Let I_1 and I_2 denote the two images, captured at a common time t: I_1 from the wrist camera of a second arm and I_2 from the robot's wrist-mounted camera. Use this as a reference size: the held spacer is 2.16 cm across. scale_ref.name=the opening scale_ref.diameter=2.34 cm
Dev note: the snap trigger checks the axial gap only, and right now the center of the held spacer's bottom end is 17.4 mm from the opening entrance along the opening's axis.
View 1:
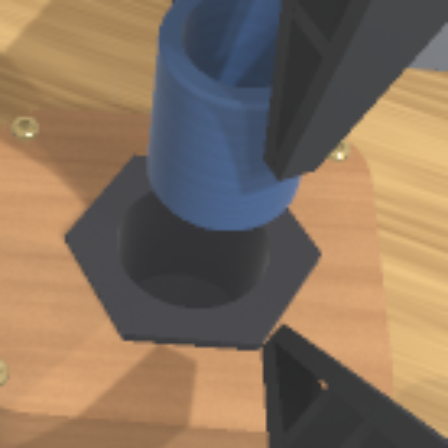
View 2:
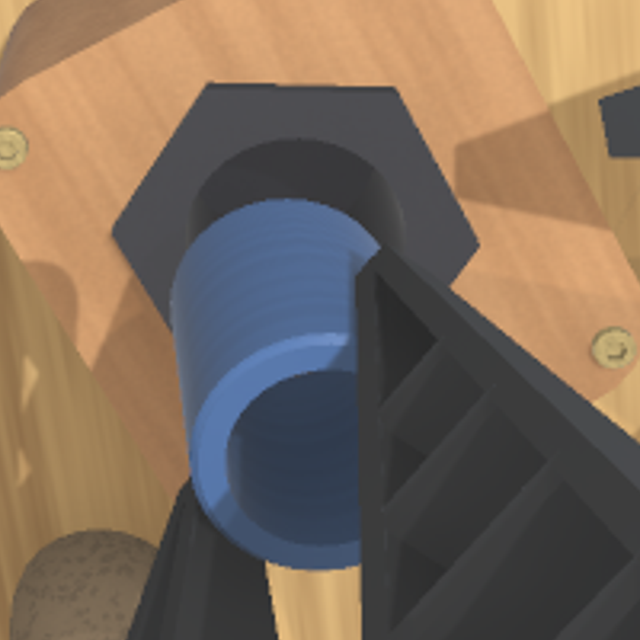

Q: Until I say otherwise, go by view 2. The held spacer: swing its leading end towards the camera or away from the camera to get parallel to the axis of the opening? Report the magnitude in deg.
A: towards, 1 degree
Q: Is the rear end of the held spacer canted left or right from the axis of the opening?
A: right
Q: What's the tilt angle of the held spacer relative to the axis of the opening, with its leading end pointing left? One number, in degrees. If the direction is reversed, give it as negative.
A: 4
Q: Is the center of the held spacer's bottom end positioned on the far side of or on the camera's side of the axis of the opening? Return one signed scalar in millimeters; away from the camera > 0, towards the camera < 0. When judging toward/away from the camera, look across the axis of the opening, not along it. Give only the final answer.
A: -2.1
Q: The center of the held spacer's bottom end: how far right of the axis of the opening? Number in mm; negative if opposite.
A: -2.1
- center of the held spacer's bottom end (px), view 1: (223, 166)
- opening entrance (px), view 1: (192, 243)
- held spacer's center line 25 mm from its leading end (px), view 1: (244, 49)
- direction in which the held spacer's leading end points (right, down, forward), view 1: [0.02, 0.57, 0.82]
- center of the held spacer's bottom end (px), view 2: (282, 303)
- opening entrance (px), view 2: (294, 240)
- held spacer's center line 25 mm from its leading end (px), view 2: (321, 444)
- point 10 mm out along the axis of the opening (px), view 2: (301, 284)
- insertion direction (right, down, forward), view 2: [0.06, -0.30, 0.95]
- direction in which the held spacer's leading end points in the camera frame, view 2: [0.00, -0.28, 0.96]
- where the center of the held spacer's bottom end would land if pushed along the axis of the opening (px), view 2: (272, 225)
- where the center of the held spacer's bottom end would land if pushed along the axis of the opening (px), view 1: (210, 238)
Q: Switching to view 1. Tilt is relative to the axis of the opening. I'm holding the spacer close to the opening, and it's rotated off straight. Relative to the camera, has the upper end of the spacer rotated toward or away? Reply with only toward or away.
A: toward
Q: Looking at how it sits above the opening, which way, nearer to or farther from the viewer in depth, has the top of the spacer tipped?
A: Toward the viewer
